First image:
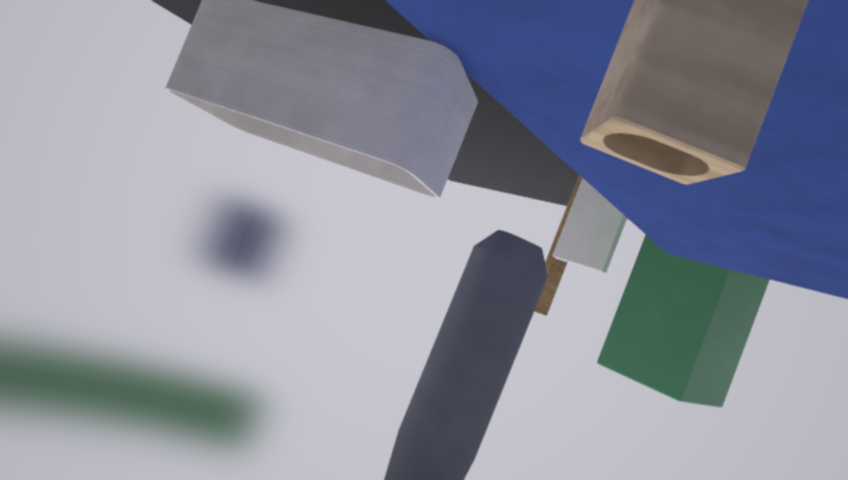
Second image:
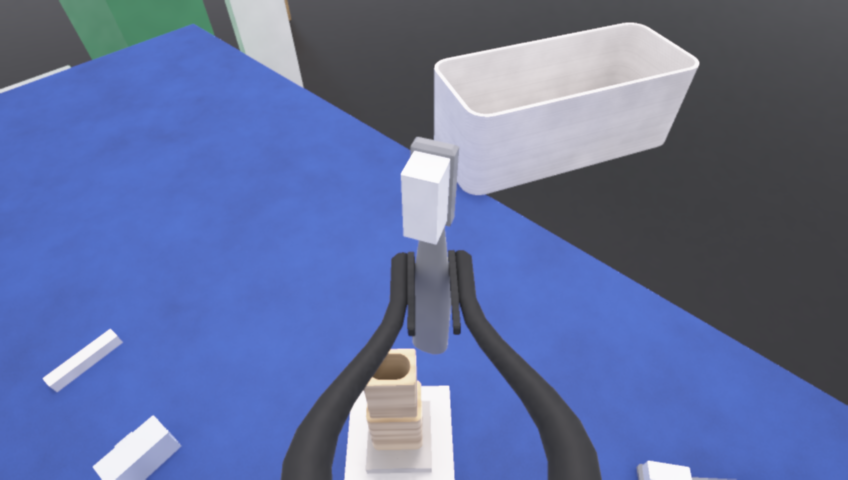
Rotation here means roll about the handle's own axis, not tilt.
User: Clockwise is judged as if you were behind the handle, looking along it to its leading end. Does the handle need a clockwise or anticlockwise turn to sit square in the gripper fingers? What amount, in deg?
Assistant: 20 degrees anticlockwise

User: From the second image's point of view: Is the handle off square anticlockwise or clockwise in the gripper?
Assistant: Clockwise

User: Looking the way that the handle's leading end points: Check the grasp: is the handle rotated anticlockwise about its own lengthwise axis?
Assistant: No

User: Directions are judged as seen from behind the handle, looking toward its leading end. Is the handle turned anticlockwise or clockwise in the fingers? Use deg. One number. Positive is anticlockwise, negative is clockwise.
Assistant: -20
